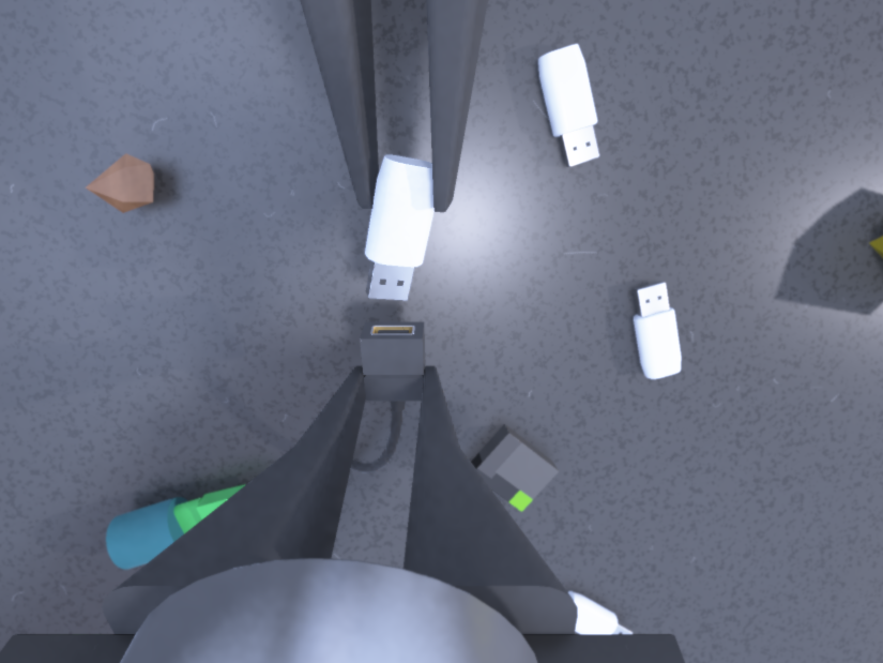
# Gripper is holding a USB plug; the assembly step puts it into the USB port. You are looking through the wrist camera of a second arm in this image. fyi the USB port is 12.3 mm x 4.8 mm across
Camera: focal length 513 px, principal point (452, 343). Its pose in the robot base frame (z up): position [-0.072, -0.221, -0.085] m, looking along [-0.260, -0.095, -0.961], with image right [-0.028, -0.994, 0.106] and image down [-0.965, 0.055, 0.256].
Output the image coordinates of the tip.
(386, 296)

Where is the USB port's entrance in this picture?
(392, 330)

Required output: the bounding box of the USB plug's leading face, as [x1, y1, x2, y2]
[365, 291, 407, 301]

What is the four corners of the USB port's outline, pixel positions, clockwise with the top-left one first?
(374, 326), (413, 326), (411, 333), (372, 333)

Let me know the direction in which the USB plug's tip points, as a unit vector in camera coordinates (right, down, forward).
[-0.24, 0.85, 0.48]

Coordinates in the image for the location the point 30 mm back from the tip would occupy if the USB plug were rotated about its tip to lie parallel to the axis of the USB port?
(379, 194)

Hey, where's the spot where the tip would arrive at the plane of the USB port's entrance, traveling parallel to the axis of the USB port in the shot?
(389, 332)

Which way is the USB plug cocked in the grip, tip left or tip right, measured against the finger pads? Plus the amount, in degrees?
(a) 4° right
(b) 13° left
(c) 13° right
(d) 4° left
b

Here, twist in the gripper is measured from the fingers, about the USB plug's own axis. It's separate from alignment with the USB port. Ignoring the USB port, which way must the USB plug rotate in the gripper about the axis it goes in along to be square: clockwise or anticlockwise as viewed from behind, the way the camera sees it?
clockwise

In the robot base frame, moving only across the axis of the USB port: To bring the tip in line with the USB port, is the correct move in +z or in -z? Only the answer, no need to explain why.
-z

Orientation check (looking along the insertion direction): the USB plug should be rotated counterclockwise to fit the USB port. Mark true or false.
False

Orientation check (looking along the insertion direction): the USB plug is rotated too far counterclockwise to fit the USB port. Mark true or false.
True

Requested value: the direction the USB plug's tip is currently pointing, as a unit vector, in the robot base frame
[-0.93, 0.23, -0.27]

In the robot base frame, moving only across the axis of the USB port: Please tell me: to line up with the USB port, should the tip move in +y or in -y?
-y

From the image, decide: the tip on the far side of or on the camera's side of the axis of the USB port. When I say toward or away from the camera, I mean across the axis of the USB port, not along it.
camera's side

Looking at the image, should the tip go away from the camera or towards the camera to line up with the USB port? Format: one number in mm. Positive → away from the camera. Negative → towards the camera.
1.3

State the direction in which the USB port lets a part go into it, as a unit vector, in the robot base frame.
[-0.97, 0.00, -0.25]

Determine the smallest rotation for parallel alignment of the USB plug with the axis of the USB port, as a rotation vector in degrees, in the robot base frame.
[-3, 1, 13]

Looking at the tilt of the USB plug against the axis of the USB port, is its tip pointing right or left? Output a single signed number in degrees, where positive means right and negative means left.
-14

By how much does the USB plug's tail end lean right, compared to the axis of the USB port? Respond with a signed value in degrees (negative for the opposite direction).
14

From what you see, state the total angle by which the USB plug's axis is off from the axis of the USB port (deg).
14°
